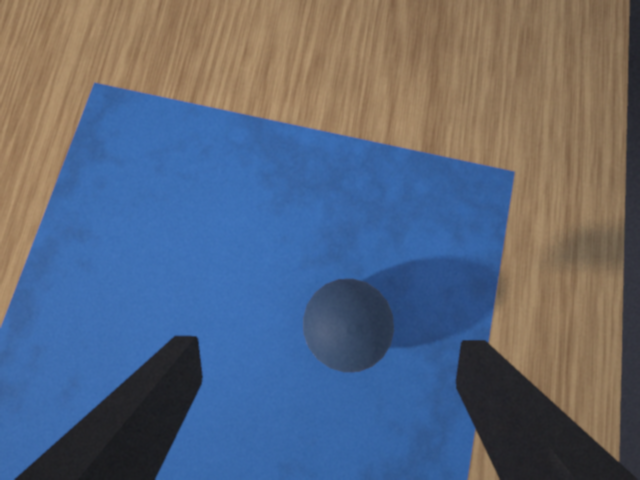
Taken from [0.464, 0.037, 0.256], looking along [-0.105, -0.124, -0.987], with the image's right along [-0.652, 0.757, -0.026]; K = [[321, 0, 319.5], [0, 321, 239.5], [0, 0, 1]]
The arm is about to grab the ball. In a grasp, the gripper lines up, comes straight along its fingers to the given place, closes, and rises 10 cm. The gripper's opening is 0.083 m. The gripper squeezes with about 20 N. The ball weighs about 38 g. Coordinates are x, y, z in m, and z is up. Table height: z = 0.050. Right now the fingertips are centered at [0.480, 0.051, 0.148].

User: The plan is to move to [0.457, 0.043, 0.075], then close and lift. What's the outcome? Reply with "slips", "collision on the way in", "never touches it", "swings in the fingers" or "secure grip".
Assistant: secure grip
